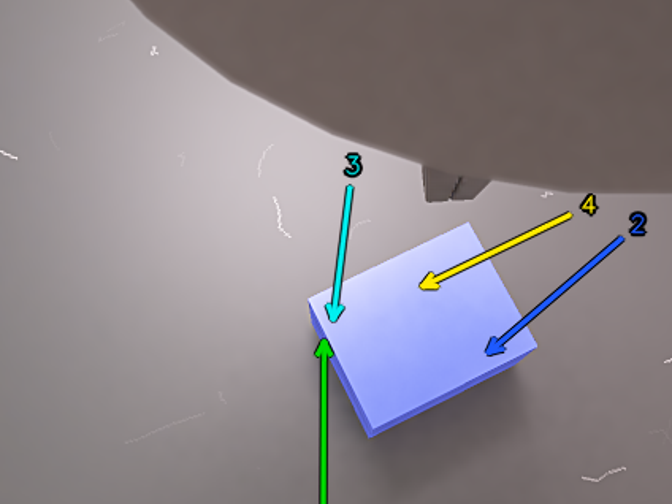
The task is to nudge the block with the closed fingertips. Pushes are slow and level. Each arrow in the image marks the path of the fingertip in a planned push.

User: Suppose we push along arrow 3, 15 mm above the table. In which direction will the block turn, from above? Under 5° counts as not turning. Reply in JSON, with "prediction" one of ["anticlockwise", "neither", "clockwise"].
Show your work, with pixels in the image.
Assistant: The push goes from [349, 187] to [333, 318].
In the image, it goes mostly down.
The center of mass is at [417, 333]. Projected to the push's height, it's at [418, 329].
The push's line passes left of the center of mass.
Pushing down, left of the center of mass, turns it counterclockwise.
Answer: {"prediction": "anticlockwise"}
